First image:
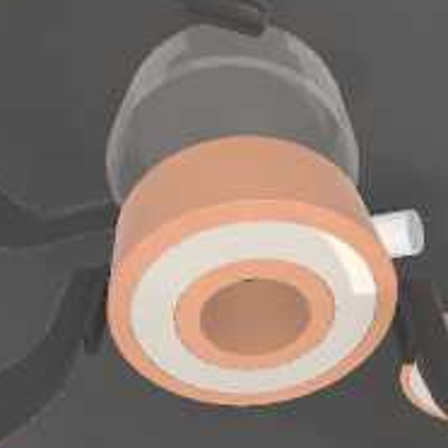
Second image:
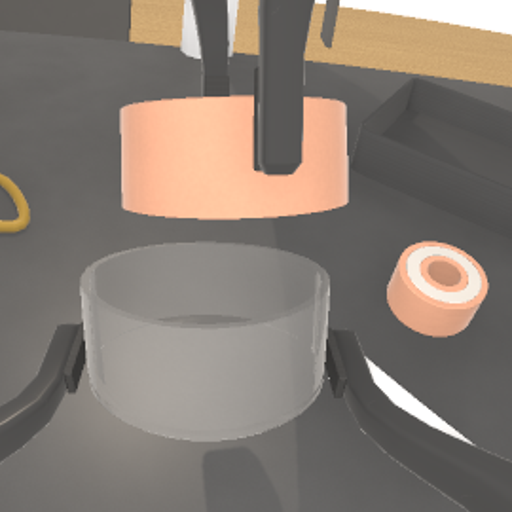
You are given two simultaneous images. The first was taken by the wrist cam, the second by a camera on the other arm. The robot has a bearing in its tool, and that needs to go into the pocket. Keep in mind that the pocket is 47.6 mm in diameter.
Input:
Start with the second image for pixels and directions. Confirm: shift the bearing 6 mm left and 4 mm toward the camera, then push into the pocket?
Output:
Not yet. Tilt the bearing's back end 5° toward the camera, pivoting on its leading end. Then make that move, and push it straight in.
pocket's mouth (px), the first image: (232, 174)
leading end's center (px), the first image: (243, 246)
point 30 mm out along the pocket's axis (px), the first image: (229, 270)
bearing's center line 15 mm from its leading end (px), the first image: (252, 299)
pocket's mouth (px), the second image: (205, 275)
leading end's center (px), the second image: (235, 203)
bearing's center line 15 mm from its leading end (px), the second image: (233, 131)
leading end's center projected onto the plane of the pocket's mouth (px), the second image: (234, 269)
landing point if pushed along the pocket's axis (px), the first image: (243, 202)
